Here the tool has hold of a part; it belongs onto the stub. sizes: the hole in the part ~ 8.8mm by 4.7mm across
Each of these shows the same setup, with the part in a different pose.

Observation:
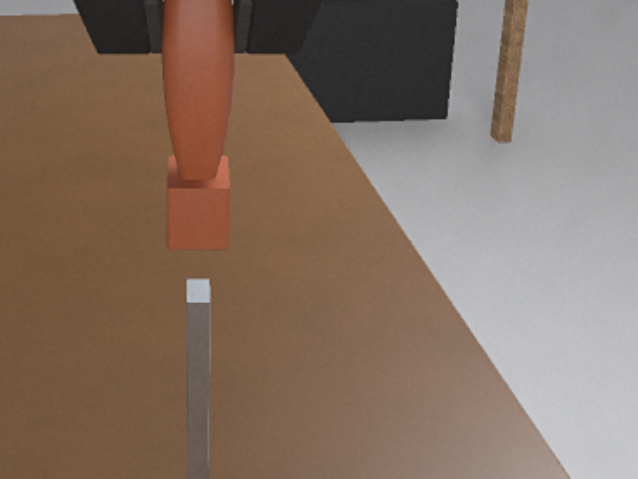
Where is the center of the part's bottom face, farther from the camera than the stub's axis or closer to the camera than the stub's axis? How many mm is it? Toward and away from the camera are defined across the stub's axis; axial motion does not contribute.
0.0 mm
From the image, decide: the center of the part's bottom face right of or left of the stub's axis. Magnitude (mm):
0.0 mm
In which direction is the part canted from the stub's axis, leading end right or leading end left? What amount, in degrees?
0 degrees
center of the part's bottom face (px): [198, 231]
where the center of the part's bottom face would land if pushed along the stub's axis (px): [198, 290]
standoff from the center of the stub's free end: 12.0 mm

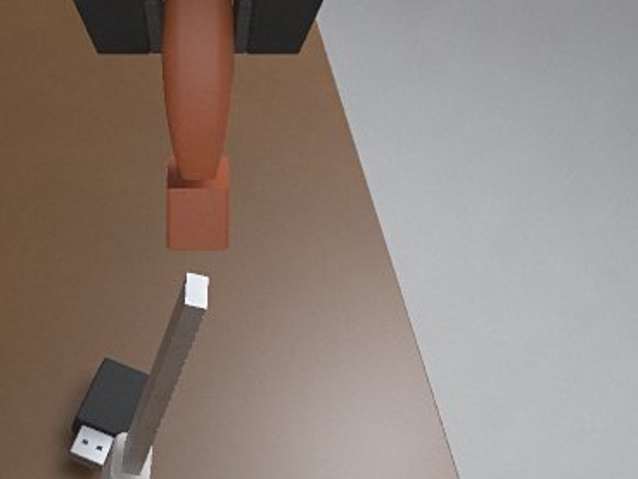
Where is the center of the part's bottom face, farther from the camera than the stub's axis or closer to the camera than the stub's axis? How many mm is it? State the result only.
closer, 1.1 mm
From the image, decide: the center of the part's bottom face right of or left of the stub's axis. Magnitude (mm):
left, 3.5 mm
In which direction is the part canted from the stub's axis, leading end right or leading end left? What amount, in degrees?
right, 18 degrees
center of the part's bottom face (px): [198, 231]
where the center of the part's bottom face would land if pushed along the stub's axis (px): [177, 287]
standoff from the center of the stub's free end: 14.5 mm

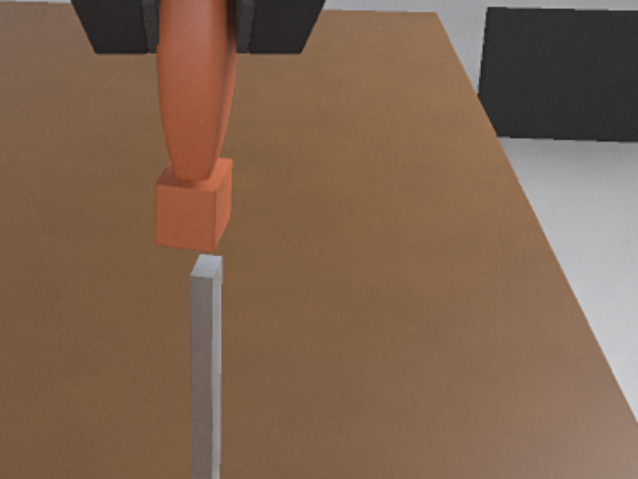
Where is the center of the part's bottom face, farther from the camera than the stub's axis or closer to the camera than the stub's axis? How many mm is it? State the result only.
farther, 0.5 mm
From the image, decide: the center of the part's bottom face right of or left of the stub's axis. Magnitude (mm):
left, 2.3 mm
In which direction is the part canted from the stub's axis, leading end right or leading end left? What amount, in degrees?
left, 1 degree
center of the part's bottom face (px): [193, 230]
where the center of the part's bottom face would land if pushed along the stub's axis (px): [193, 264]
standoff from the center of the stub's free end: 6.7 mm

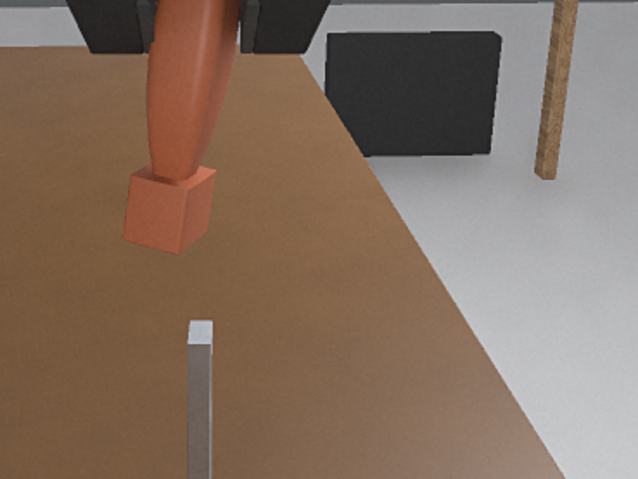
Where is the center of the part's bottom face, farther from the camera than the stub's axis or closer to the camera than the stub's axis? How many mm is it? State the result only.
closer, 3.3 mm
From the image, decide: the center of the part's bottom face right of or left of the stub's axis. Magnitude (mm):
left, 6.1 mm
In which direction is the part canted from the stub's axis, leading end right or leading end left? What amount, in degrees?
left, 8 degrees
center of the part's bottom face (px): [165, 235]
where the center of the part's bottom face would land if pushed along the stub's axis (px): [166, 341]
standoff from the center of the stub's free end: 20.8 mm

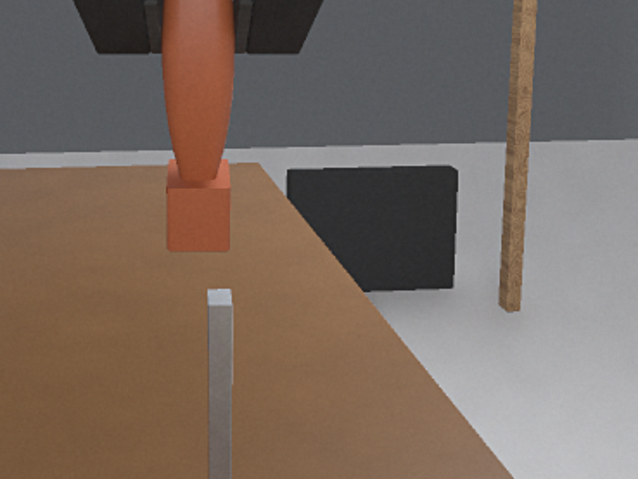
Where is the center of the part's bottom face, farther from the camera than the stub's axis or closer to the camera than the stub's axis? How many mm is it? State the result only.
0.0 mm
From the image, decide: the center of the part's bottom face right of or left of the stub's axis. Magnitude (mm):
left, 3.7 mm
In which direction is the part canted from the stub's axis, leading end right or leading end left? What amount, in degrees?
0 degrees
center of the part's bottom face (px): [198, 234]
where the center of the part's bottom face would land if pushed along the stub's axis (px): [198, 296]
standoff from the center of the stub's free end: 11.4 mm

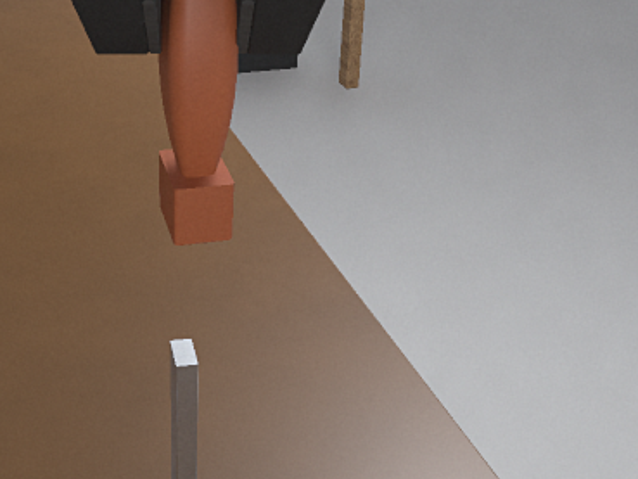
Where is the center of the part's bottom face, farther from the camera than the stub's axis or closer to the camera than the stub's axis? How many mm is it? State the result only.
farther, 1.2 mm
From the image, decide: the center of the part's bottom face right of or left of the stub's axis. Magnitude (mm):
right, 2.0 mm
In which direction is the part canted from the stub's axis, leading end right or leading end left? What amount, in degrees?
0 degrees
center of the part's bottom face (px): [194, 222]
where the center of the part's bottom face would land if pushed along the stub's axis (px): [194, 348]
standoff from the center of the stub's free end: 27.7 mm

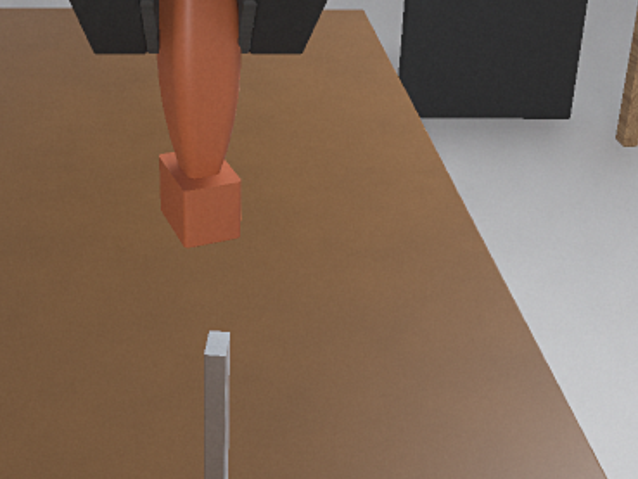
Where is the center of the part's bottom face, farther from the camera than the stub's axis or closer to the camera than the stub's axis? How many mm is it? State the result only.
closer, 3.9 mm
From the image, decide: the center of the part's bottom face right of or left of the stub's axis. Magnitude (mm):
left, 3.4 mm
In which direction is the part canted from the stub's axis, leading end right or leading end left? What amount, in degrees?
0 degrees
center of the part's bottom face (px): [199, 223]
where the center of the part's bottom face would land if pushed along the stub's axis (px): [199, 354]
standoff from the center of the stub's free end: 28.0 mm

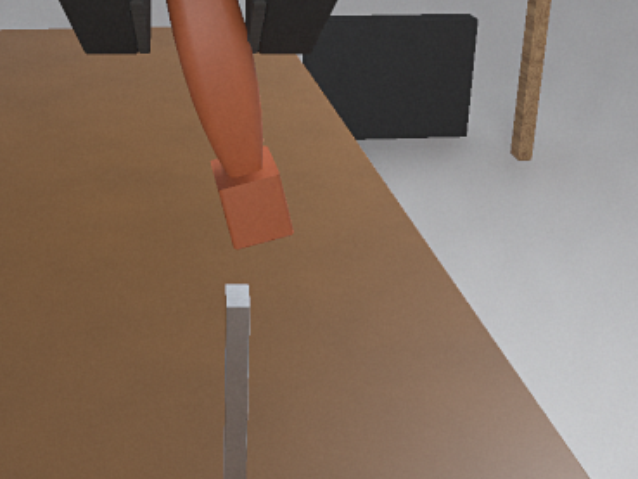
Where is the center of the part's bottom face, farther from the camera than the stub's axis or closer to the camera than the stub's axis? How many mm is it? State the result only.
farther, 1.2 mm
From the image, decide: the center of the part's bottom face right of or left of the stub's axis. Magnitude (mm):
right, 3.5 mm
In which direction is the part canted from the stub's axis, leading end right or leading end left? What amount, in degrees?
right, 14 degrees
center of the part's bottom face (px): [258, 225]
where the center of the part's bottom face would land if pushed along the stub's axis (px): [257, 292]
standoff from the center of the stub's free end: 13.2 mm
